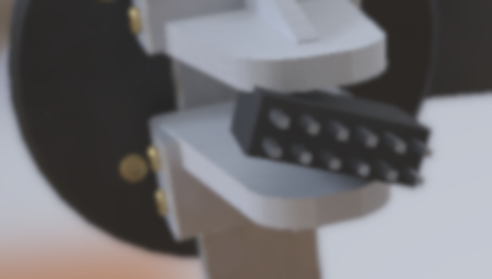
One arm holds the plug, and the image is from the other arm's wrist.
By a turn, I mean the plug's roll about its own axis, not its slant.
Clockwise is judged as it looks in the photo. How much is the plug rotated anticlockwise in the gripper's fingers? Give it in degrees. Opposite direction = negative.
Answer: -21

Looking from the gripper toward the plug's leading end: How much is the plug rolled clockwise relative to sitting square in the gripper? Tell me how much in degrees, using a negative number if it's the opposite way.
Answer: -21

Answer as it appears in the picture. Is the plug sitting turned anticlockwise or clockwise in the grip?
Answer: clockwise

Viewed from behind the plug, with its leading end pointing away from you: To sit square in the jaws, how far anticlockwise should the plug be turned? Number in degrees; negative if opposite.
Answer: -21
